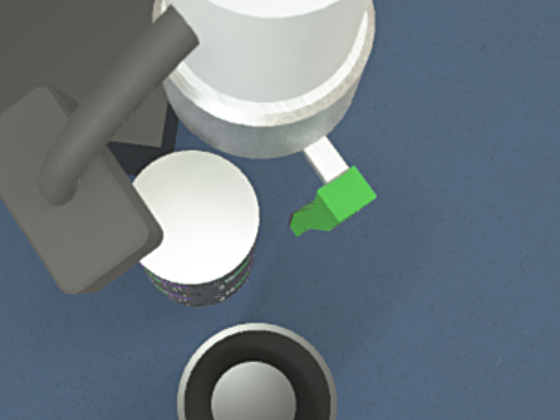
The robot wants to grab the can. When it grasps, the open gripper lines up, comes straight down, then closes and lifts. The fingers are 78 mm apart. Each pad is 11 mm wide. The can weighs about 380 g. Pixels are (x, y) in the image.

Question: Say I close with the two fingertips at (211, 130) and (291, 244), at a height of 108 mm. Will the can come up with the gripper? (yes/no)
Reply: no
